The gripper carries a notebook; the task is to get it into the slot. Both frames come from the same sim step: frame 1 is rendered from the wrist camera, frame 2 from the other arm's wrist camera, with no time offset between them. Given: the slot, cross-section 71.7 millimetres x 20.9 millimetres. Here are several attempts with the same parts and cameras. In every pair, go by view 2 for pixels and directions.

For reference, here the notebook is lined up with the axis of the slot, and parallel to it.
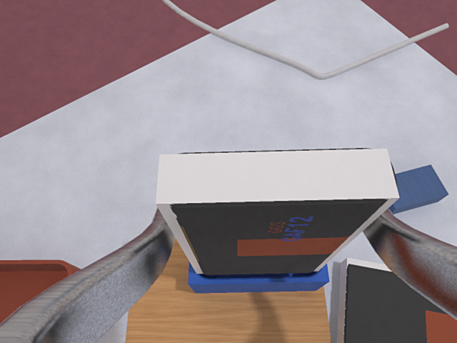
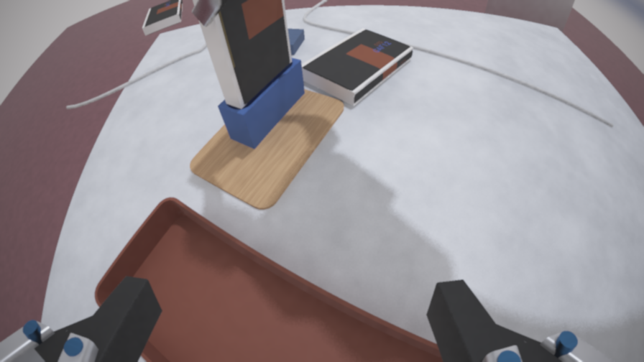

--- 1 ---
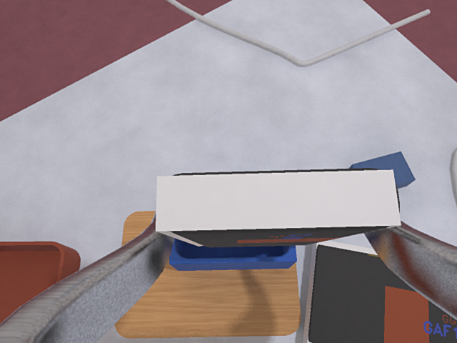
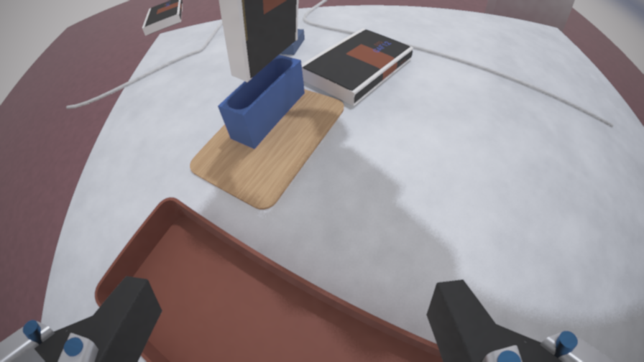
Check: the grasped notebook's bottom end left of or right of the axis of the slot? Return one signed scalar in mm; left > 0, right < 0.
-8.4

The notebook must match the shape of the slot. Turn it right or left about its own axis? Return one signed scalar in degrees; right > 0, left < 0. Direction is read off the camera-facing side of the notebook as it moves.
0

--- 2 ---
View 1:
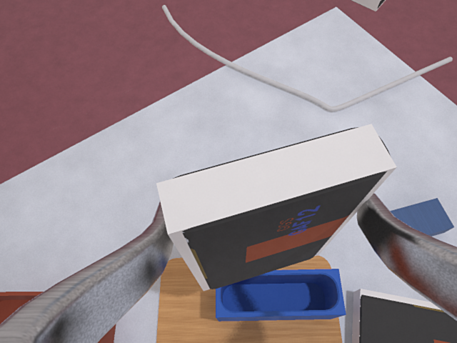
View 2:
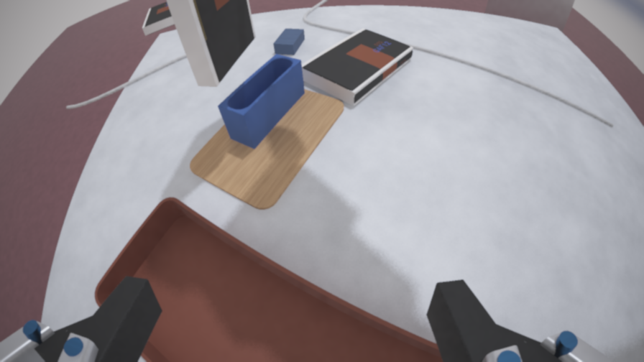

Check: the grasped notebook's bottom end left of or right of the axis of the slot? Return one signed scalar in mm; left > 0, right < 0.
19.7

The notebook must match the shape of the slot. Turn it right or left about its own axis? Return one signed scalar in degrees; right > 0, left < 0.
-16

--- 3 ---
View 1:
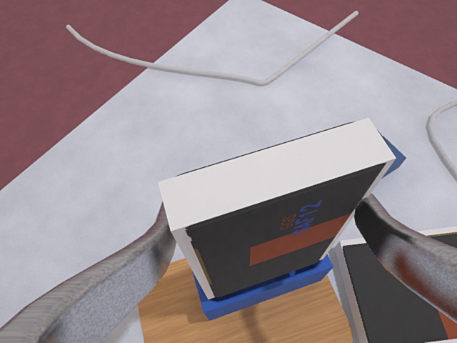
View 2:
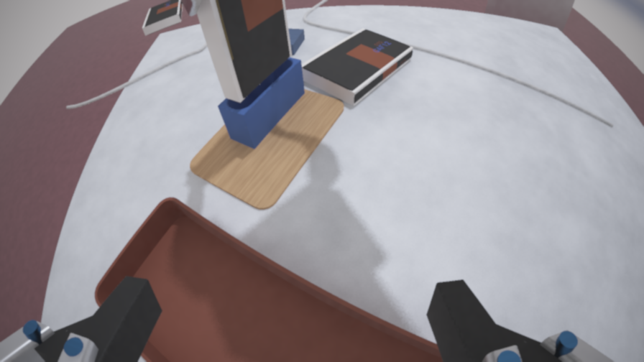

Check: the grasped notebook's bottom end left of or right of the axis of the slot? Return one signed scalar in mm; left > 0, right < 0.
-0.6

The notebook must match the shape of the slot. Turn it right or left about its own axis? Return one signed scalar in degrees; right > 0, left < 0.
0

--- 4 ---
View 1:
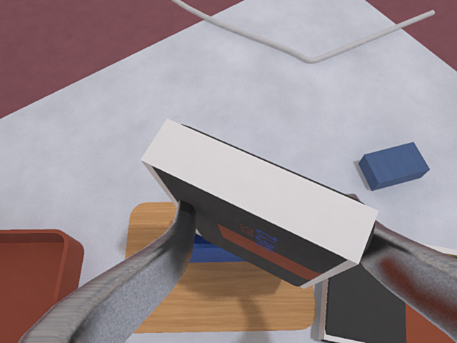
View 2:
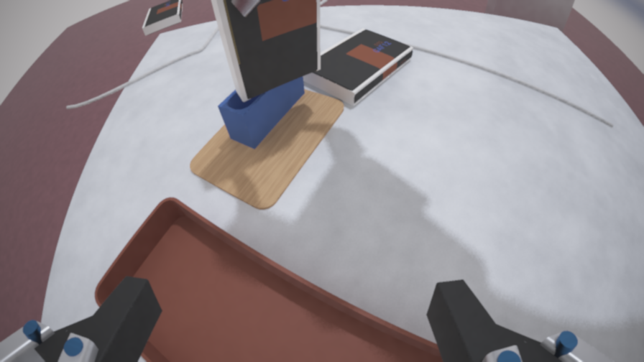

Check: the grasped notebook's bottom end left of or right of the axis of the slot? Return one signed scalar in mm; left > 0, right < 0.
-14.3

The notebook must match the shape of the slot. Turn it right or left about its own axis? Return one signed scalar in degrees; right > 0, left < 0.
29

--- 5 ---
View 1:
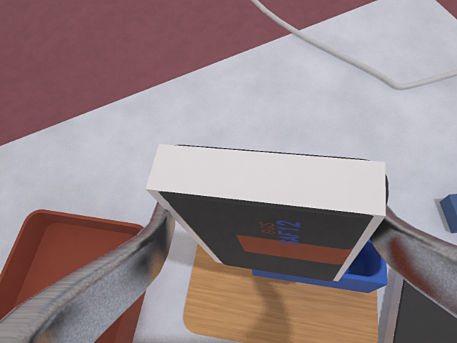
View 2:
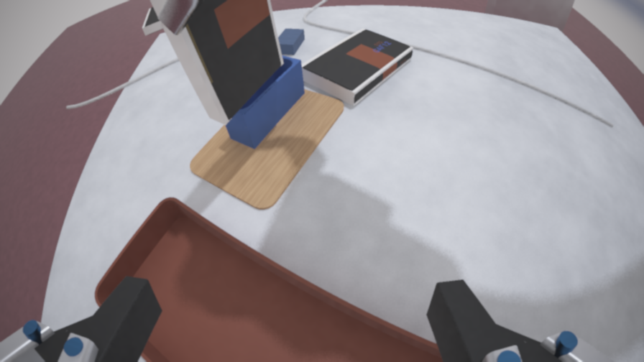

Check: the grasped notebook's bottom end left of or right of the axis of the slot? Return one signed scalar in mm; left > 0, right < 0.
10.8

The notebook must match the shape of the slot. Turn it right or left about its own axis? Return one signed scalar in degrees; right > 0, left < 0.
1
